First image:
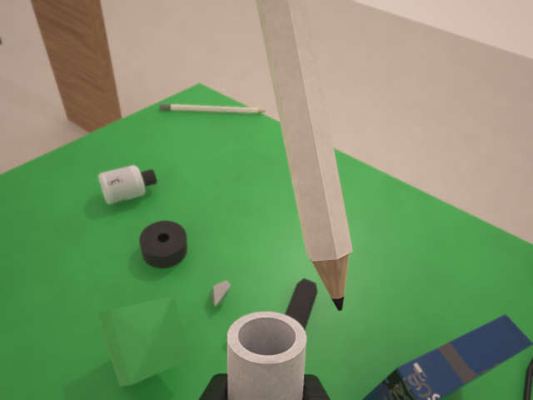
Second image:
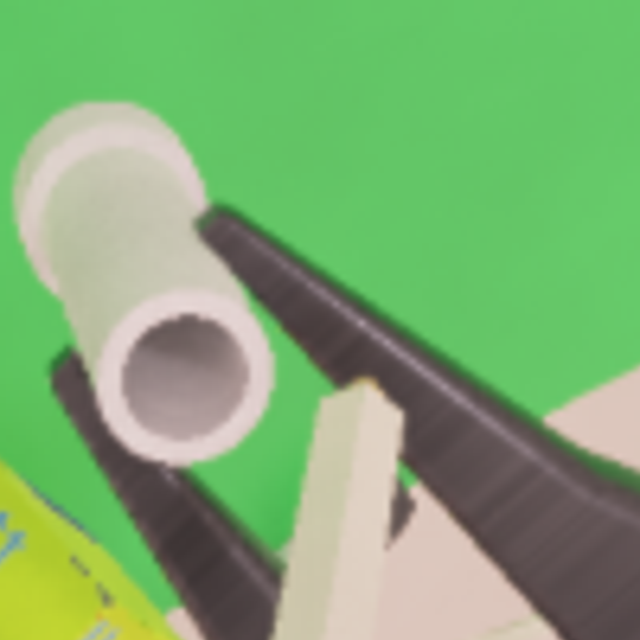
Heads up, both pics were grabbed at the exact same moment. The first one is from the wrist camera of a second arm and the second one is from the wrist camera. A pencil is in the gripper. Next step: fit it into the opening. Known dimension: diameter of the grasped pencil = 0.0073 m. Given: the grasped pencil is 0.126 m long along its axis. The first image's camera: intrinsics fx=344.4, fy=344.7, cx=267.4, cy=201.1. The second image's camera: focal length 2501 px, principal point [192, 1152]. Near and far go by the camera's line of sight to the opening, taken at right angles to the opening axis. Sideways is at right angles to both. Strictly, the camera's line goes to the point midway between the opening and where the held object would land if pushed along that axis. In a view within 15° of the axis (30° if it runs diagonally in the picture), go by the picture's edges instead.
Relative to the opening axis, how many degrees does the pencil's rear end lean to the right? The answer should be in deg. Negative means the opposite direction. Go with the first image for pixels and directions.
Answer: -14.4
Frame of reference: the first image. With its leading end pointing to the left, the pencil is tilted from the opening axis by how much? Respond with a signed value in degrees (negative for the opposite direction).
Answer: -14.4
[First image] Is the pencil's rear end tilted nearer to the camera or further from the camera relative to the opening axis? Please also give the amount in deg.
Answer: Further, 8.5°
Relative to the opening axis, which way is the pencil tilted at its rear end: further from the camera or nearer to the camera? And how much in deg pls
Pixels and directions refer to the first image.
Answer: Further, 8.5°
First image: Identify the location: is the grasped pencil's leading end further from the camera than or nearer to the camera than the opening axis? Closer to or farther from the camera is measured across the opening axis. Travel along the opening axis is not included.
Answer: Nearer
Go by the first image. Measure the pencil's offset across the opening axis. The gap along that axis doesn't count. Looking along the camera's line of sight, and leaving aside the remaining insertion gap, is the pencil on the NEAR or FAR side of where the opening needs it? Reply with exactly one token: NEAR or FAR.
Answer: NEAR
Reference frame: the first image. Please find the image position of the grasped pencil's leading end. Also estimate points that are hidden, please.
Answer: [340, 309]
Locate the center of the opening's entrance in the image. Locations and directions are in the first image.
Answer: [266, 334]
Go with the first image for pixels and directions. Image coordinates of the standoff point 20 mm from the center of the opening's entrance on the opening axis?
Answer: [269, 233]
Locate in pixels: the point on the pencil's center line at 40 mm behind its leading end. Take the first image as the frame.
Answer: [290, 50]
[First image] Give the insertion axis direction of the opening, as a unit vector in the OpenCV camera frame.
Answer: [-0.03, 0.96, 0.29]
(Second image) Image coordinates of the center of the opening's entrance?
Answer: [185, 378]
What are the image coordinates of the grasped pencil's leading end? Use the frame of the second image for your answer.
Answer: [365, 380]
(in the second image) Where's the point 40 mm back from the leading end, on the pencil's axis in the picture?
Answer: [325, 624]
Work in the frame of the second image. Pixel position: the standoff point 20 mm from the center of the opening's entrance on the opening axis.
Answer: [229, 478]
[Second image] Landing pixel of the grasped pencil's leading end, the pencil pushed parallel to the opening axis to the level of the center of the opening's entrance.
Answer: [338, 334]
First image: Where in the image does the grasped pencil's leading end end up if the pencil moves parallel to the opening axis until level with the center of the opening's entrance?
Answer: [334, 361]
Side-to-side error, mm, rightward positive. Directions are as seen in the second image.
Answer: 12.6 mm
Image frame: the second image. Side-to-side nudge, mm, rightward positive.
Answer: -12.6 mm
